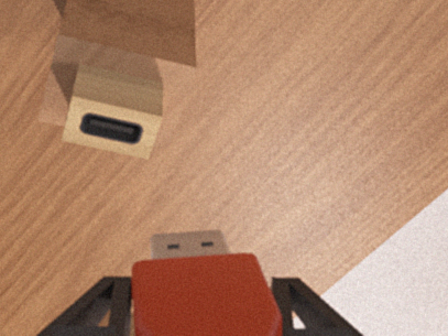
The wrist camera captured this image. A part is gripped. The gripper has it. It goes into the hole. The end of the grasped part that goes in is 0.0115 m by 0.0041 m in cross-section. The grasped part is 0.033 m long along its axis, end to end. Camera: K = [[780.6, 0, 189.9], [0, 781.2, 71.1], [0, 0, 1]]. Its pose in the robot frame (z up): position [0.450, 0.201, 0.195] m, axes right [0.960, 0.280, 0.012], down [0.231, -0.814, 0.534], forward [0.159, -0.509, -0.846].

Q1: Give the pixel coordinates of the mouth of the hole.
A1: (111, 128)

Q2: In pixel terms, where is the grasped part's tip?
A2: (187, 243)

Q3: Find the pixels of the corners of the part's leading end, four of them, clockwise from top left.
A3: (149, 233), (223, 228), (223, 252), (150, 257)

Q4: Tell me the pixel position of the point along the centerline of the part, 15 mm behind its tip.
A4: (198, 290)

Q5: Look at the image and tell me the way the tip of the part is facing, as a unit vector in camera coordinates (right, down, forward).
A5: [-0.10, -0.22, 0.97]

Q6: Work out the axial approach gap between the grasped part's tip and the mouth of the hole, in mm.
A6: 46

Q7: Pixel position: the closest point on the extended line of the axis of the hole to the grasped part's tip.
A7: (91, 295)

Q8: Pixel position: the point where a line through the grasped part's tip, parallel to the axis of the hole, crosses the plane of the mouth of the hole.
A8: (185, 82)

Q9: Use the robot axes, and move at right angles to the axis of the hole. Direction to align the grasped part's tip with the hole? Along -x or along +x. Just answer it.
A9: -x

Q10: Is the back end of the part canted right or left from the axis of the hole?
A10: right

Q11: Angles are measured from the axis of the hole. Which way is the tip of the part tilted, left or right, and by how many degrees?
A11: Left, 3.8 degrees

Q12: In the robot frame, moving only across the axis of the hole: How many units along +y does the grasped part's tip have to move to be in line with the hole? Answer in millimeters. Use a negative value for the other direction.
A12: -16

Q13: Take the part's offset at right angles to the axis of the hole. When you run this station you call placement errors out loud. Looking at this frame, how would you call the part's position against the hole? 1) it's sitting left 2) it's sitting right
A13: 2

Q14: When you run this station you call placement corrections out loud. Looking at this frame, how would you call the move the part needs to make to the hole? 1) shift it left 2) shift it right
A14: 1

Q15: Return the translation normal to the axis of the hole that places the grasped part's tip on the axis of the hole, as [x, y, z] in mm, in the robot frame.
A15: [-11.9, -15.5, 0.0]

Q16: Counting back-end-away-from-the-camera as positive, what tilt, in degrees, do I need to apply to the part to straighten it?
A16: 19.7 degrees

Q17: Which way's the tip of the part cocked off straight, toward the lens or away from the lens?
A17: Away

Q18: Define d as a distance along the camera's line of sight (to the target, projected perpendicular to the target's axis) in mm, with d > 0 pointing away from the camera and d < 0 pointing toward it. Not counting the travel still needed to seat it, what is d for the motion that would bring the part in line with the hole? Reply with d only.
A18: 13

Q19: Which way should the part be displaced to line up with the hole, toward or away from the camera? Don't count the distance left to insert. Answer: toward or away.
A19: away

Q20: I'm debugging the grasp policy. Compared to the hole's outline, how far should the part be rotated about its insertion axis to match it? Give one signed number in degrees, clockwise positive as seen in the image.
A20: 16.6°

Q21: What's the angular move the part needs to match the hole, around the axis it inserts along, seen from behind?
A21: 16.6 degrees clockwise

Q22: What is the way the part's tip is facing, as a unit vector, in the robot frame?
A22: [0.00, -0.34, -0.94]
